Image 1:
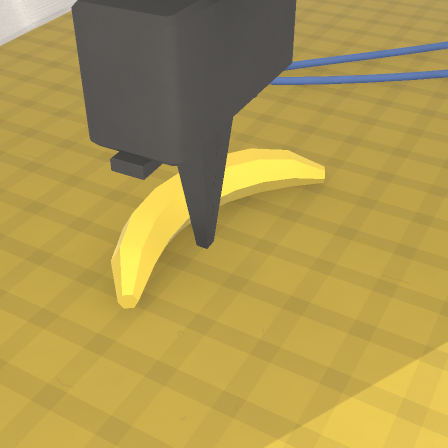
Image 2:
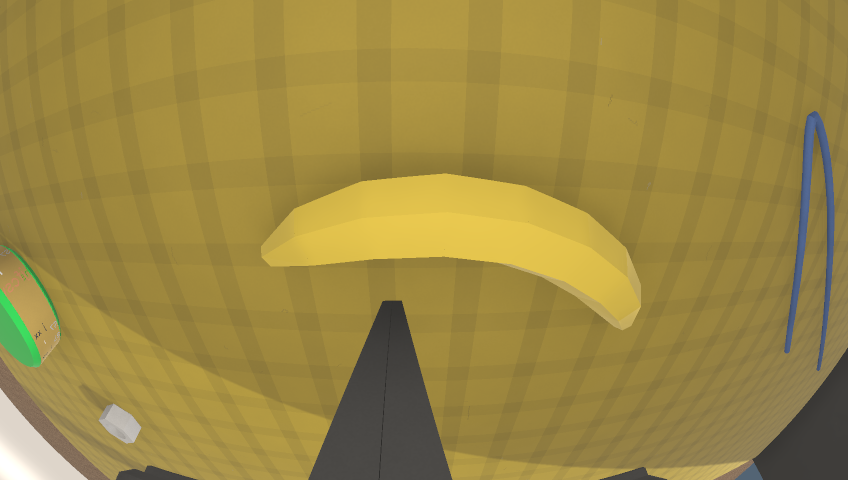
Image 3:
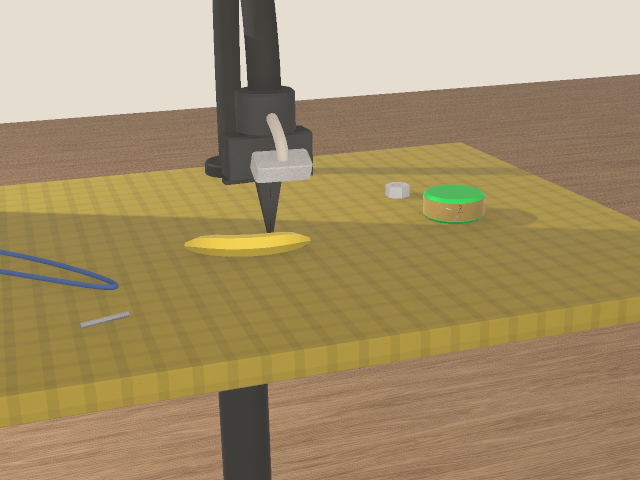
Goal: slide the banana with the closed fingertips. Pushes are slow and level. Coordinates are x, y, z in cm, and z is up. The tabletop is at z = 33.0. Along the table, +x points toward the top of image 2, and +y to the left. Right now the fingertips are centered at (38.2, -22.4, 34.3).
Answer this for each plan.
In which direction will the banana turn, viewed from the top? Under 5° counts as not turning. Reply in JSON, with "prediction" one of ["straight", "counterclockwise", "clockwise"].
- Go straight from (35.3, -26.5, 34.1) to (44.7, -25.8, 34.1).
{"prediction": "counterclockwise"}
